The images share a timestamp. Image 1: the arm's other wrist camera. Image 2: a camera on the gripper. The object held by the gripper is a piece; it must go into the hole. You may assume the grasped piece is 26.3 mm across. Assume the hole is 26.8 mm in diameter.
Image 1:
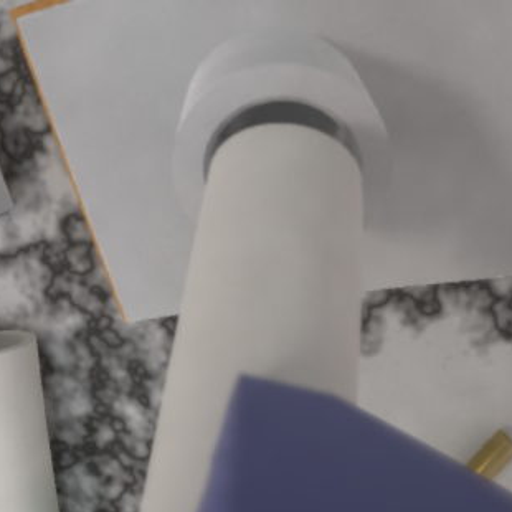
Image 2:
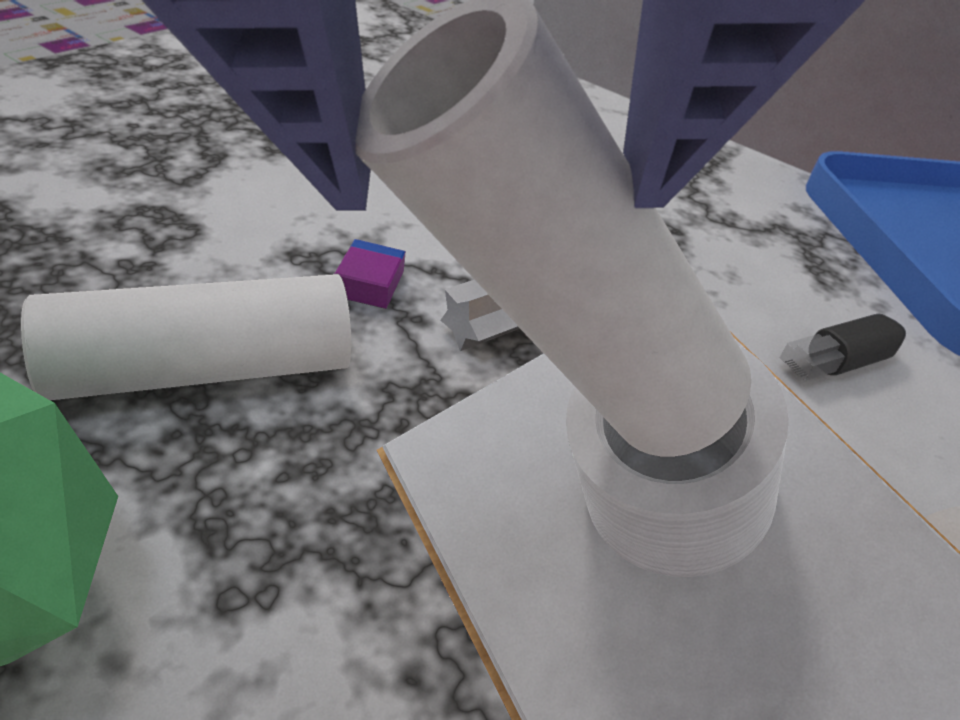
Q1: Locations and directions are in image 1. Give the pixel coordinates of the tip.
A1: [285, 181]
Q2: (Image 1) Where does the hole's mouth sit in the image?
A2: [283, 170]
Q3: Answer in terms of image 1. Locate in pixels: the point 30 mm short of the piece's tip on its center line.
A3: [269, 327]
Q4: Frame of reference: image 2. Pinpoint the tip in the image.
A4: [678, 390]
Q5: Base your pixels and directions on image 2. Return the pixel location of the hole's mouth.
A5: [672, 414]
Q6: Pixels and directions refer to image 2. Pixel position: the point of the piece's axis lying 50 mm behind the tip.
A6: [544, 215]
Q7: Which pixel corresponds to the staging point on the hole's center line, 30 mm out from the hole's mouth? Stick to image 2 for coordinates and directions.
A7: [666, 314]
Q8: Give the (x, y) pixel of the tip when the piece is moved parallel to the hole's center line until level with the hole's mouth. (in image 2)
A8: [679, 412]
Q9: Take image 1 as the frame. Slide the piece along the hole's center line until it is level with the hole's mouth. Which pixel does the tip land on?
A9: [283, 164]
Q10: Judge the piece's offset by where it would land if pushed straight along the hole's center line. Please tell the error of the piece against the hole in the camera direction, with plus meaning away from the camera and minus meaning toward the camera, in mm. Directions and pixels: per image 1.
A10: -1.2 mm
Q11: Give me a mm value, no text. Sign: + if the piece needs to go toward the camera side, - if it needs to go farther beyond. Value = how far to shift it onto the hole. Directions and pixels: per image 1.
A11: -1.2
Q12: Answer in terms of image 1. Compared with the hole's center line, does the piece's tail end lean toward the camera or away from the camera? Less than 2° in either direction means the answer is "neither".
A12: Away
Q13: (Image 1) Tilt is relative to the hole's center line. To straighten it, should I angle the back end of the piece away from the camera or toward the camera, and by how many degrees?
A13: Toward the camera, 17.6 degrees
